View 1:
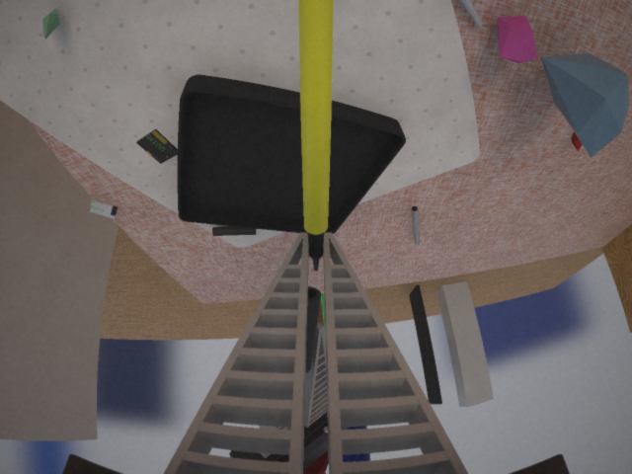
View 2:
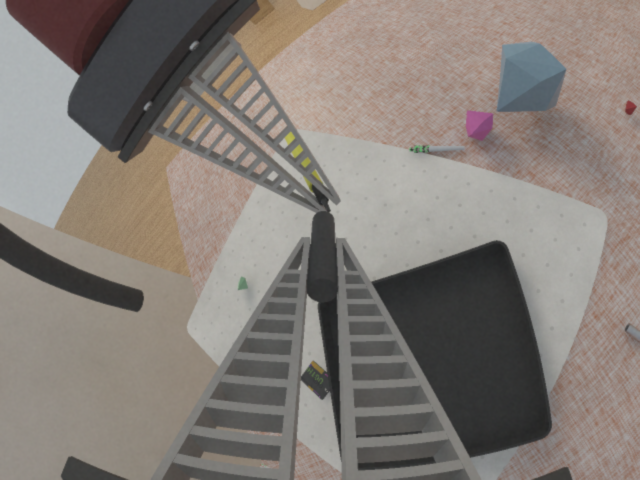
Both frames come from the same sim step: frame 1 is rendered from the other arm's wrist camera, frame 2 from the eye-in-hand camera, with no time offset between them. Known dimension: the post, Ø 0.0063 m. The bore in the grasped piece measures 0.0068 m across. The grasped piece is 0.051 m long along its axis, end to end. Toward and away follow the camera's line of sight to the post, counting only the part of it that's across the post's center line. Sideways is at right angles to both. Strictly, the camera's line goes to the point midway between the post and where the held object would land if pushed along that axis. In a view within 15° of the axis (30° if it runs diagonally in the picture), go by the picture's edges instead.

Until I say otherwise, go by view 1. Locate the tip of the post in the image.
[315, 269]
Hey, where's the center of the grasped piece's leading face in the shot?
[309, 293]
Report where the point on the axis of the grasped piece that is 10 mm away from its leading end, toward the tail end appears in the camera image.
[307, 310]
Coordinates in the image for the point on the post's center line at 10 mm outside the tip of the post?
[315, 283]
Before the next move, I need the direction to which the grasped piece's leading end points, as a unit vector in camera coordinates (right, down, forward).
[0.10, -0.89, -0.45]
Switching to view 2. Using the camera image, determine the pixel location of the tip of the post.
[329, 210]
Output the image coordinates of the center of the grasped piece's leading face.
[323, 220]
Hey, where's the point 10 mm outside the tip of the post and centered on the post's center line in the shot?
[335, 222]
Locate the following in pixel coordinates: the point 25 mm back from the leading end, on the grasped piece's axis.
[322, 249]
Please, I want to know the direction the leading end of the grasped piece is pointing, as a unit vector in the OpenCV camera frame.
[0.02, -0.52, 0.86]
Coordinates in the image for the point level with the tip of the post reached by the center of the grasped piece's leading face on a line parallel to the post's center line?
[318, 209]
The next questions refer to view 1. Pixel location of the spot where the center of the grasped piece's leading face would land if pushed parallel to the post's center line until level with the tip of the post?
[309, 279]
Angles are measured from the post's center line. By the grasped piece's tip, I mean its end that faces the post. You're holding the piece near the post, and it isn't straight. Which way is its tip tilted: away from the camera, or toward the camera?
away
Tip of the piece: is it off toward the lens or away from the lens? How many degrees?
Away from the lens, 18°
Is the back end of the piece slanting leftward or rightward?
It slants leftward.
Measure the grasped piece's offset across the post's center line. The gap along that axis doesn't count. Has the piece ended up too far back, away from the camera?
No
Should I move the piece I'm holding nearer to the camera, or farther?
I should move it farther.
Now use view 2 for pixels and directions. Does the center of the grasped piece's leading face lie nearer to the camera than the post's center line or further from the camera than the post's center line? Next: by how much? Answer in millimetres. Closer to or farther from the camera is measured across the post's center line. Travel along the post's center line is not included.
4.1 mm nearer
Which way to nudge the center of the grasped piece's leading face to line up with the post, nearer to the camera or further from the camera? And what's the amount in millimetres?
4.1 mm further
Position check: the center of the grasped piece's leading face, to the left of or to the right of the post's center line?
left
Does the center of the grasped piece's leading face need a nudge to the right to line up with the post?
yes
